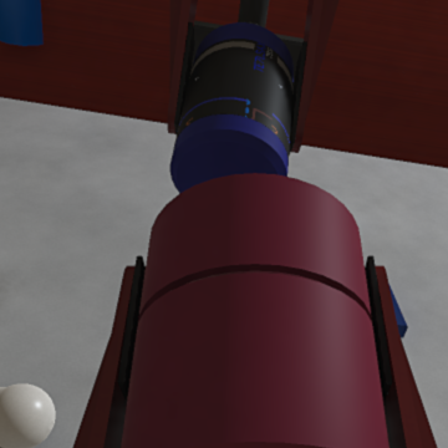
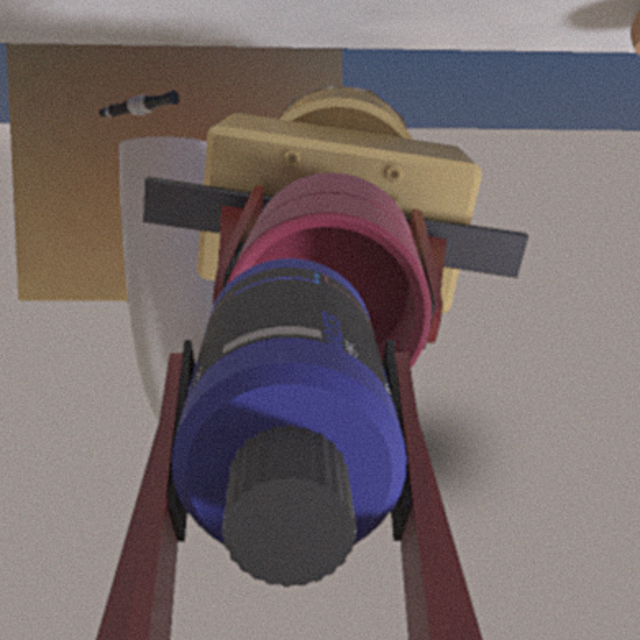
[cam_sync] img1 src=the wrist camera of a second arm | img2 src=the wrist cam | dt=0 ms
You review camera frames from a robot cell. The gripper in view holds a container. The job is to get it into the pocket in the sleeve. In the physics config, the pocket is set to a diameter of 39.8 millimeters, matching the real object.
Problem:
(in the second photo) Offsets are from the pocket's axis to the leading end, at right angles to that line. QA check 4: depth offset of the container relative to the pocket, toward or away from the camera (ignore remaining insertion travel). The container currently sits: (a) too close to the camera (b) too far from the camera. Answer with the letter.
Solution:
a
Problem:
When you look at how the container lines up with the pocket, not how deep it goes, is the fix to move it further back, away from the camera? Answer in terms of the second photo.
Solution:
Yes
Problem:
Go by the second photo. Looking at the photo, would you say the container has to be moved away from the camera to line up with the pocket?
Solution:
Yes
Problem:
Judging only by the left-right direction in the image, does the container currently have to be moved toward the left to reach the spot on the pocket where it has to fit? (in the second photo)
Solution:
No
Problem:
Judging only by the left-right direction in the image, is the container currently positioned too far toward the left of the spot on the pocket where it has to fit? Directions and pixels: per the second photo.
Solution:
Yes
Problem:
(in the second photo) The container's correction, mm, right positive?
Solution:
7.0 mm
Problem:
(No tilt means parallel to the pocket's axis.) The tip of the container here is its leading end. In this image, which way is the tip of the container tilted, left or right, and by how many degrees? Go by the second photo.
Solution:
Left, 4 degrees
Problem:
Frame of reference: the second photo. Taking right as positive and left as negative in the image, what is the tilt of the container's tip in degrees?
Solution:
-4°
